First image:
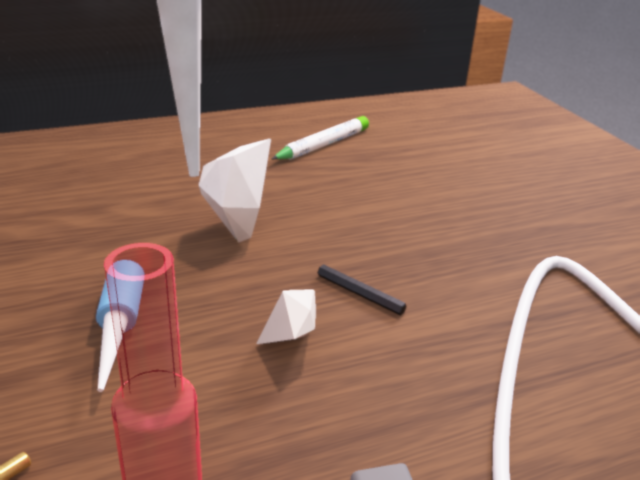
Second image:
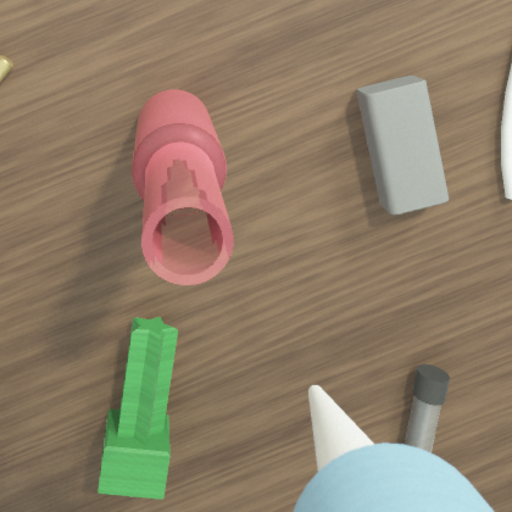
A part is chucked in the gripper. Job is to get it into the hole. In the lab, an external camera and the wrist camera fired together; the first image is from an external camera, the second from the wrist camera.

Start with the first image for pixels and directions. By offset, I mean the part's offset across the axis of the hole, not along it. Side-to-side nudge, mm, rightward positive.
-16.6 mm
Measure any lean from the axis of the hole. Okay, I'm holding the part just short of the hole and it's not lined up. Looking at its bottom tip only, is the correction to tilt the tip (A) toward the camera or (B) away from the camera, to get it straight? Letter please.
B
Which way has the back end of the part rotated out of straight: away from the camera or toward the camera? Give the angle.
Away from the camera, 17°
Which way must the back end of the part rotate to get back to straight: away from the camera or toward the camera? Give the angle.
Toward the camera, 17°
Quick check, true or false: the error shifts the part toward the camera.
True
